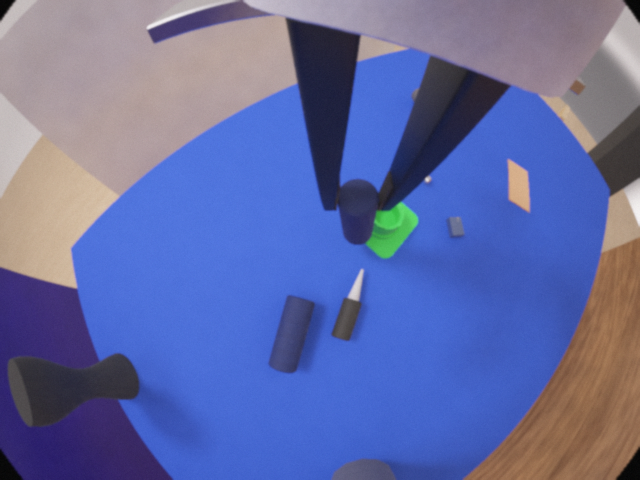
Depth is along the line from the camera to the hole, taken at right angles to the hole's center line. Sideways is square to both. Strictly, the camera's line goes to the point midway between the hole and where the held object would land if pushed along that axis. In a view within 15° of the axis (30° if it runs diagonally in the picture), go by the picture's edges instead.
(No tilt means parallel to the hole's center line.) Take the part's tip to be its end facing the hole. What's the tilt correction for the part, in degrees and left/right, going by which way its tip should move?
7° left
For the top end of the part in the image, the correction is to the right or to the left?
right
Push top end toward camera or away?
away
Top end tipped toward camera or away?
toward
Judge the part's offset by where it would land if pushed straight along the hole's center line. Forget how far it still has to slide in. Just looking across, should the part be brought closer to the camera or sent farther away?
farther away
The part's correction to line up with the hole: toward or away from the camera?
Away
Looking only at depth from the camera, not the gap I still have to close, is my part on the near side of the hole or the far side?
It's on the near side.
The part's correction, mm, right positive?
15.0 mm
